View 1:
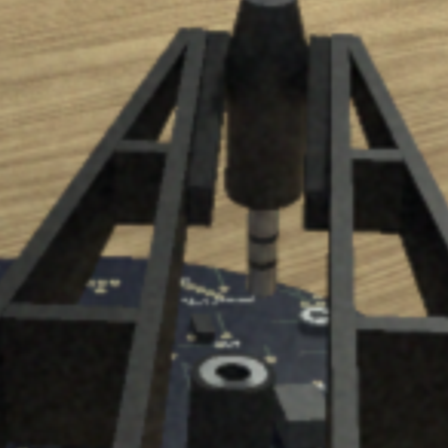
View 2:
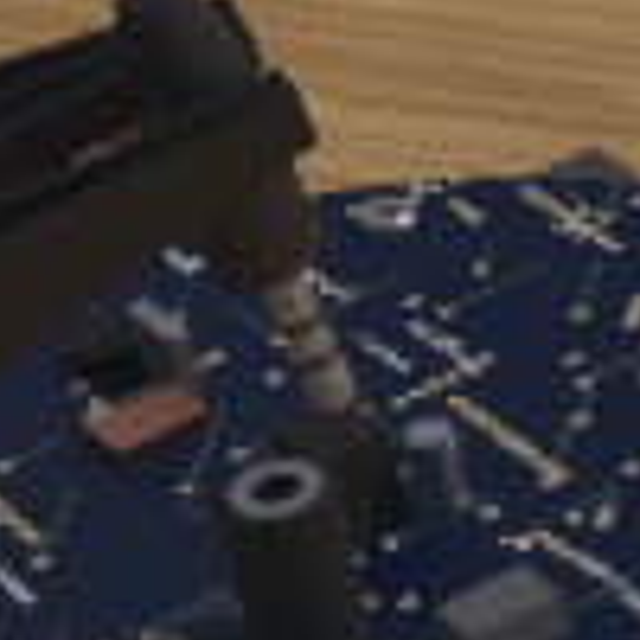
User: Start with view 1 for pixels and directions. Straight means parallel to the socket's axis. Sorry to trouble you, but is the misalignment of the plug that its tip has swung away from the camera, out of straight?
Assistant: Yes

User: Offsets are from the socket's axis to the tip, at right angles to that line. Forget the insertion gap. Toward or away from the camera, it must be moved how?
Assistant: Toward the camera

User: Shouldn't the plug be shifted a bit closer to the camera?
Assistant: Yes

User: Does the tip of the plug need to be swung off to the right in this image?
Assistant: No.

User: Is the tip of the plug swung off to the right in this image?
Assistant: Yes.

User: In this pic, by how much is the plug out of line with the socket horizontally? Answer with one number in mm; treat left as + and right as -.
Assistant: -2.5 mm

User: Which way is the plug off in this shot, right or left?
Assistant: It's off to the right.
